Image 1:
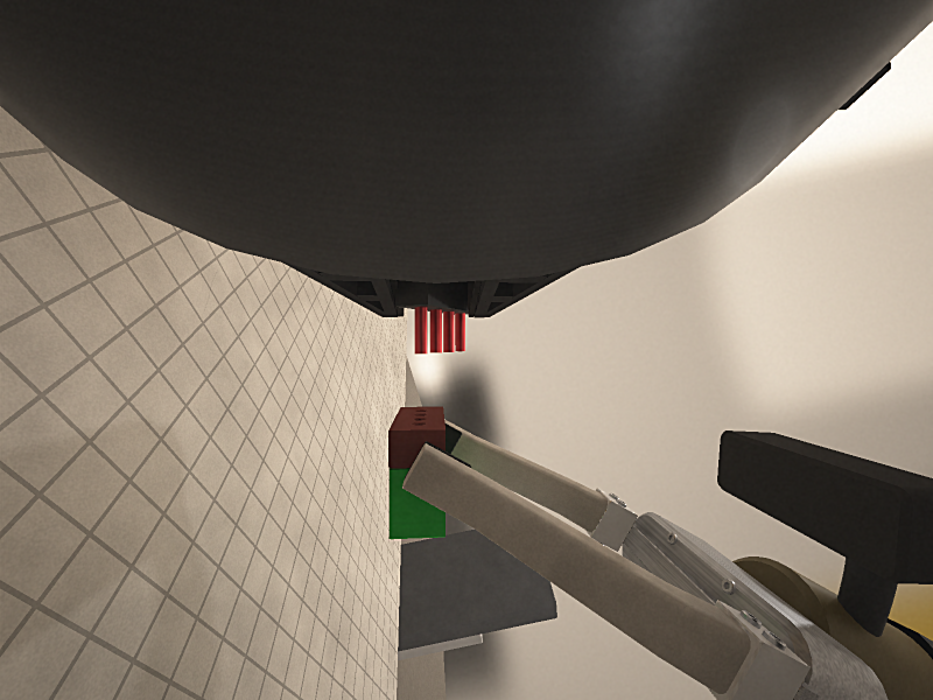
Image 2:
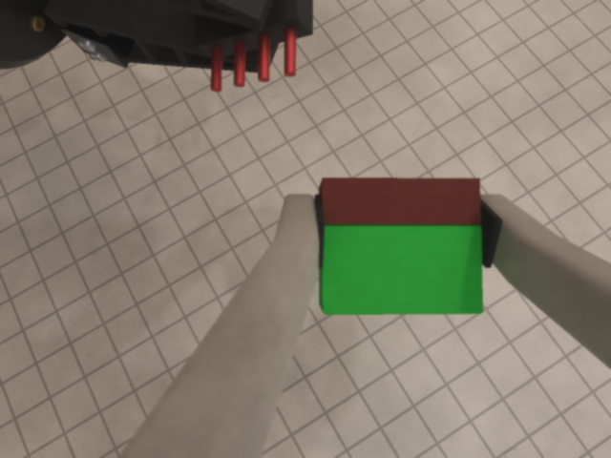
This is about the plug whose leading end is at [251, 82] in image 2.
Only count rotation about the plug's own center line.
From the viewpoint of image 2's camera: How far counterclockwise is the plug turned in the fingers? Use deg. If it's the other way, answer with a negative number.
+27.8

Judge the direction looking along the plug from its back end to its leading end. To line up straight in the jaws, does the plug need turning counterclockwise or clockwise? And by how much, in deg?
Counterclockwise, 27.8°

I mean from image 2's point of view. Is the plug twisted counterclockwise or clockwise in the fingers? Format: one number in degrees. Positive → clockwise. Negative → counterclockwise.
-27.8
